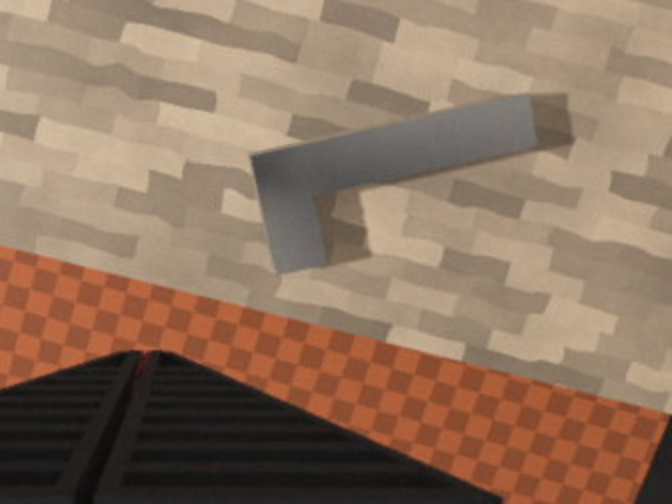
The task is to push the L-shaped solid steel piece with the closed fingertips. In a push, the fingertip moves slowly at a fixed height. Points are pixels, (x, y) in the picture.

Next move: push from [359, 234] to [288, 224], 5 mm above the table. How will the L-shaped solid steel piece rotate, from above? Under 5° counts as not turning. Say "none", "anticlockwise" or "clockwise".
clockwise
